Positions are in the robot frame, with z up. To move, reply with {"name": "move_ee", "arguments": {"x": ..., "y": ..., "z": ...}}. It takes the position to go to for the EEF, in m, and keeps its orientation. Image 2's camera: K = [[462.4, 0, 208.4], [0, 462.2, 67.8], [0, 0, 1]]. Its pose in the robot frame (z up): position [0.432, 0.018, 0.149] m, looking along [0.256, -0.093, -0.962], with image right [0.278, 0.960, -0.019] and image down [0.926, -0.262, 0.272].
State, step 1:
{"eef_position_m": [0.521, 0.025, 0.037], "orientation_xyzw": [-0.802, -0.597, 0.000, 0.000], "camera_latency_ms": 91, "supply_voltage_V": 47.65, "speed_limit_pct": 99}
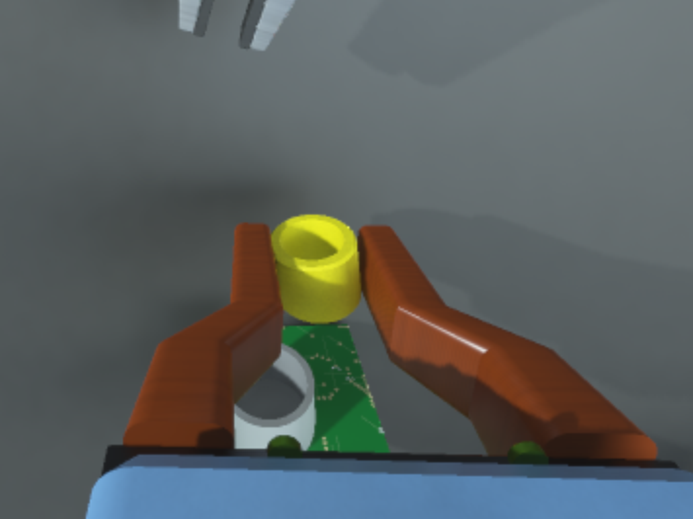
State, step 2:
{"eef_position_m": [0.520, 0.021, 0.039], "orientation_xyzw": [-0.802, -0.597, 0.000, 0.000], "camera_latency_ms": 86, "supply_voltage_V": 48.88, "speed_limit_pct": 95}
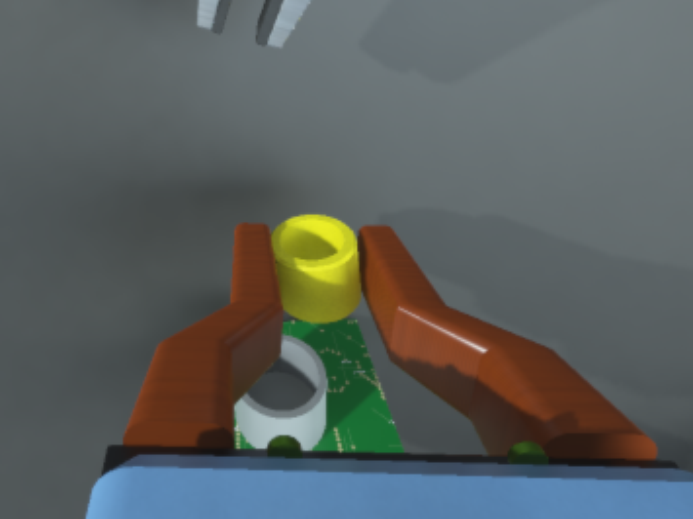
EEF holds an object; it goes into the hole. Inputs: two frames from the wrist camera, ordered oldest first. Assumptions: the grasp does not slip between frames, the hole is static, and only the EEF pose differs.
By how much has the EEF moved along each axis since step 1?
[-0.001, -0.004, 0.002]
